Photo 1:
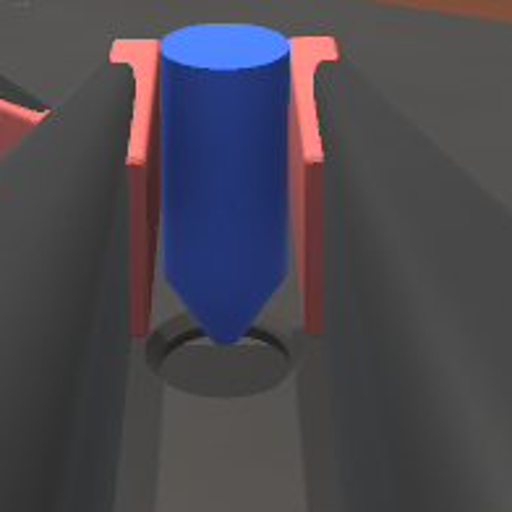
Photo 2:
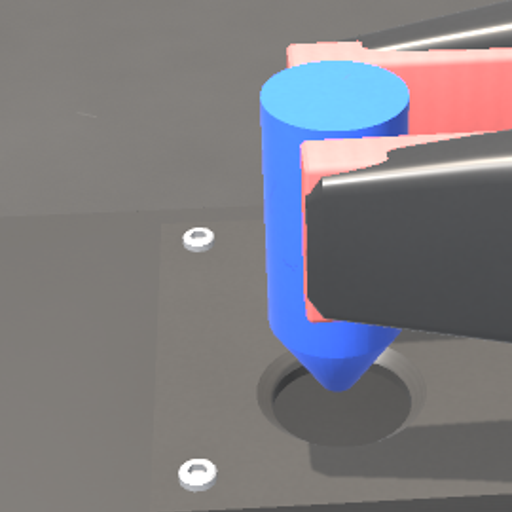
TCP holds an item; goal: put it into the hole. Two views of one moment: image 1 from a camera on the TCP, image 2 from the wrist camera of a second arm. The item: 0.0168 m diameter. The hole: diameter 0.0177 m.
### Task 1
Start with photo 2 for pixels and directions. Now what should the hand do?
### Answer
It's lined up and straight, so slide it straight in.
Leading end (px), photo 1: (225, 336)
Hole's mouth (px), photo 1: (225, 349)
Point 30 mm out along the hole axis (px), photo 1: (223, 137)
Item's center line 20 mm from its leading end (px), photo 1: (224, 196)
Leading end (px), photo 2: (337, 380)
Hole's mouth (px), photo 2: (341, 390)
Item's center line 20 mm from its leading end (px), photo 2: (336, 248)
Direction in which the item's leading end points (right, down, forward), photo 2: [0.00, 0.84, 0.54]
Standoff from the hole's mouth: 1.5 mm
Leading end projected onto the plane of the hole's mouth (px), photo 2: (337, 390)
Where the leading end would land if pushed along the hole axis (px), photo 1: (225, 346)
